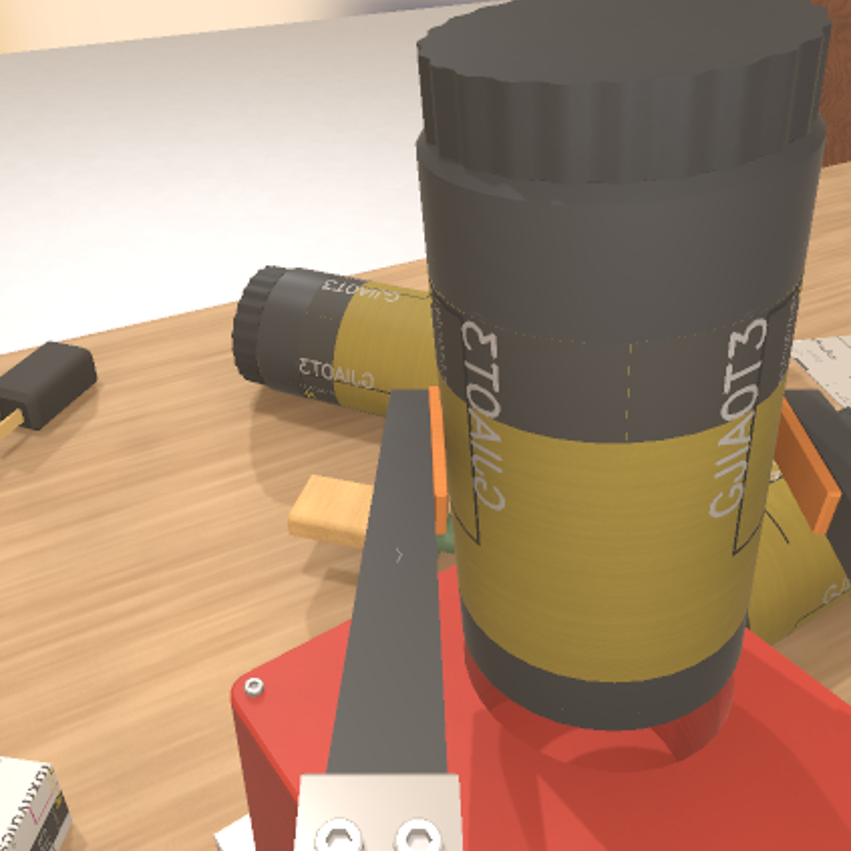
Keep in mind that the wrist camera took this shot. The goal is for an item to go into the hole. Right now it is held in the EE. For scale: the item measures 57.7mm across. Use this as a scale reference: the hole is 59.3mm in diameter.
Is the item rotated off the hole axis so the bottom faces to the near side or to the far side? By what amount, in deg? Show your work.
Bottom at [597, 620]
50 mm back along its center line: [603, 431]
If it were straight, that would be at [632, 429]
The difference has a component of 5.3 px to the near side
At about 3.15 px/mm, that's 5.3 / 3.15 = 1.7 mm
Its top leans asin(1.7 / 50) = 2° that way, so its bottom points to the far side
So: 2 degrees to the far side
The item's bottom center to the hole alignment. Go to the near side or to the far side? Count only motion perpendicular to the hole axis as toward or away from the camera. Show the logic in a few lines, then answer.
Bottom at [597, 620], hole at [596, 653]
Gap along the axis ≈ 13.8 mm
Pushed straight in, it lands at [589, 663]
Its miss has a component of 10.7 px to the near side
Scale that way ≈ 3.45 px/mm
Offset = 10.7 / 3.45 = 3.1 mm
So: far side
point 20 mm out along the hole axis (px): [608, 590]
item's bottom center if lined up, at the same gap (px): [604, 610]
